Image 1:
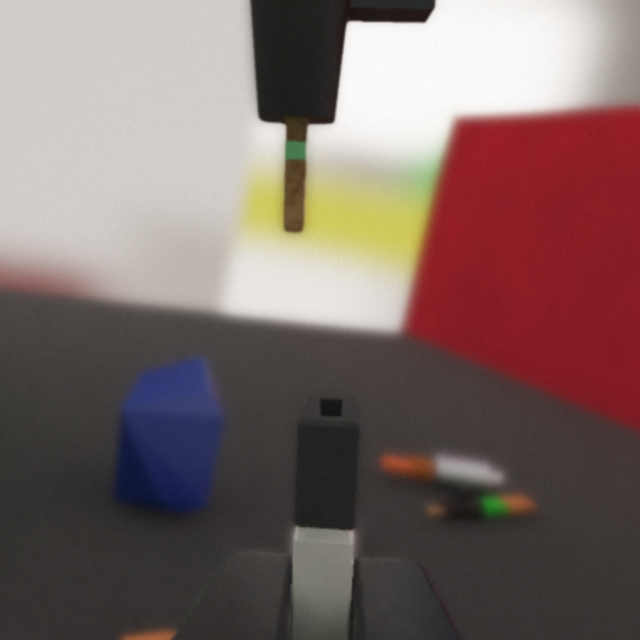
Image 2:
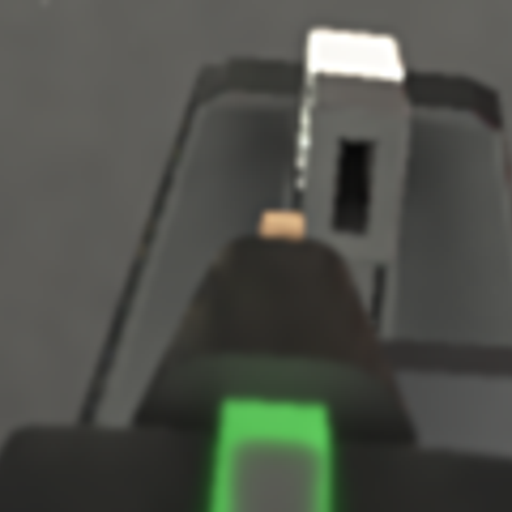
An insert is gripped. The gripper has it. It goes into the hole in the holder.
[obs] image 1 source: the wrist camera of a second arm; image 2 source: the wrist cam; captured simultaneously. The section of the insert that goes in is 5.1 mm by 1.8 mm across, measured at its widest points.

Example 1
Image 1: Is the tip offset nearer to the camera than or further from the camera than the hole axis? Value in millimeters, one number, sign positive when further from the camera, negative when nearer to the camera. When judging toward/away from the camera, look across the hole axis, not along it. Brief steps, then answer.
Image 1: tip at (294, 231), hole at (330, 407)
Image 2: tip at (280, 261), hole at (353, 186)
Let g be the gap along the axis, d the offset away from image 1's camera, and s the offset to the right in image 1
s ≈ -3.8 mm
In image 1 it looks 15.0 mm out along the axis: 0.96 g + 0.29 d + 0.01 s = 15.0
In image 2 it looks 3.3 mm out along the axis: 0.25 g - 0.96 d + 0.12 s = 3.3
Solving: g = 15.6 mm, d = 0.2 mm
Final answer: 0.2

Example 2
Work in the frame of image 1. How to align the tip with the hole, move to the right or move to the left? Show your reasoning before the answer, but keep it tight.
Tip at (294, 231), hole at (330, 407)
Gap along the axis ≈ 15.7 mm
Pushed straight in, it lands at (289, 405)
Its miss has a component of 41.5 px to the left
Scale that way ≈ 10.83 px/mm
Offset = 41.5 / 10.83 = 3.8 mm
Final answer: Right

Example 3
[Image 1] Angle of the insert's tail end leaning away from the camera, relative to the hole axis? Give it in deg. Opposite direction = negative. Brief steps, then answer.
Tip at (294, 231)
10 mm back along its center line: (297, 108)
If it were straight, that would be at (297, 108)
The difference has a component of 0.2 px nearer to the camera
At about 1.67 px/mm, that's 0.2 / 1.67 = 0.1 mm
Its tail end leans asin(0.1 / 10) = 1° that way, so its tip points further from the camera
Final answer: -1
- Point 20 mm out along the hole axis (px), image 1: (340, 181)
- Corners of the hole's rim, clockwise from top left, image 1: (321, 398), (342, 399), (341, 416), (317, 415)
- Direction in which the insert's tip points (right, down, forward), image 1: [-0.03, 0.96, 0.27]
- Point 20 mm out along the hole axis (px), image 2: (362, 296)
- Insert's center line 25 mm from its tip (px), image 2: (271, 470)
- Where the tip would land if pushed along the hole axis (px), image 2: (284, 180)
